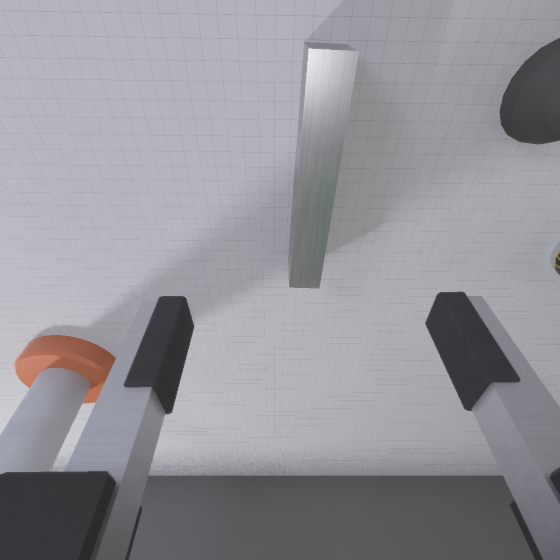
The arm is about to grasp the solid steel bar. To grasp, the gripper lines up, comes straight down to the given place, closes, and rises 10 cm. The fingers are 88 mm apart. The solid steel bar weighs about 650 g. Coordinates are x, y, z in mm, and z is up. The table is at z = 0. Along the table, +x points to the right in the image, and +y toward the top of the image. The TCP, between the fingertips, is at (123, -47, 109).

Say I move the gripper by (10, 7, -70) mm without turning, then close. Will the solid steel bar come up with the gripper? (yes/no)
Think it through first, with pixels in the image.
Open fingertips: (234, 204) and (404, 201)
Their height above the table: 39 mm
Way in: clear.
Between the pads: nothing. They close 8 mm short of it.
Answer: no
